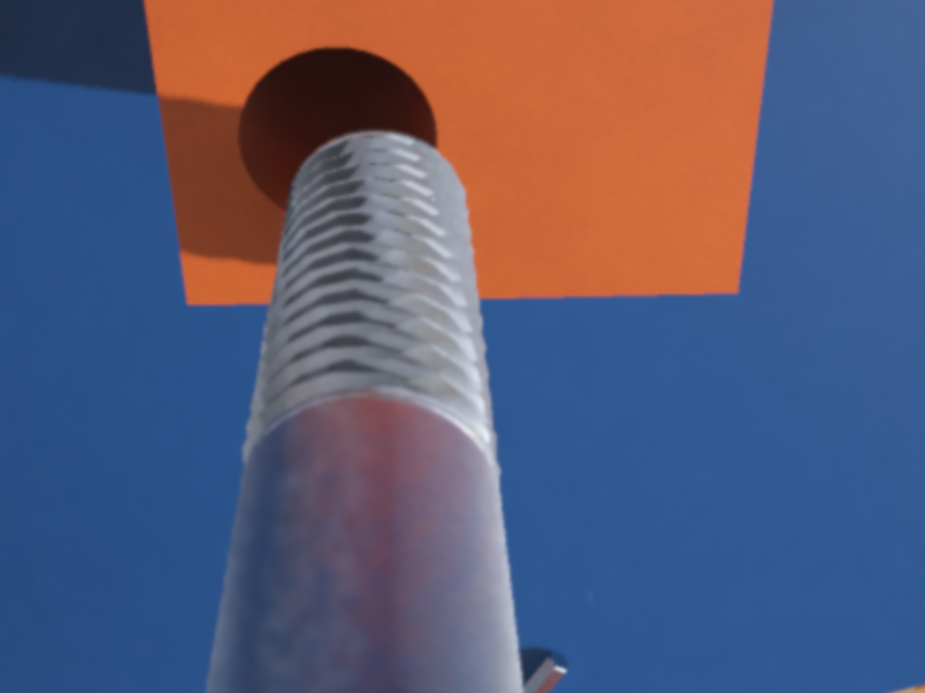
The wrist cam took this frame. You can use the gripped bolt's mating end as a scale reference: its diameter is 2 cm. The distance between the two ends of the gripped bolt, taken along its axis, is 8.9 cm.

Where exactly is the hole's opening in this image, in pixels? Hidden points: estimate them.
(337, 139)
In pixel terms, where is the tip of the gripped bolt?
(376, 205)
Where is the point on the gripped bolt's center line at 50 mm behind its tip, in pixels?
(367, 551)
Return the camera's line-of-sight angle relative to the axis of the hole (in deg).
26 degrees
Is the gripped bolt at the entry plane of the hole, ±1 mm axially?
Yes
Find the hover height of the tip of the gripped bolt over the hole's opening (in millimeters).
0 mm
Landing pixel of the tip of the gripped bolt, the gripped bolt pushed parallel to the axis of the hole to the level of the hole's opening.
(376, 205)
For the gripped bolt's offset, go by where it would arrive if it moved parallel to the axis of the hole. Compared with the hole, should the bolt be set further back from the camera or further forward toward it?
Further forward
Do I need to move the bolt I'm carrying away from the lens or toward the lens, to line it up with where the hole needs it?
I need to move it toward the lens.
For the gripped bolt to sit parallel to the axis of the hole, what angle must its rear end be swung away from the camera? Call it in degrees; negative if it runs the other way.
0
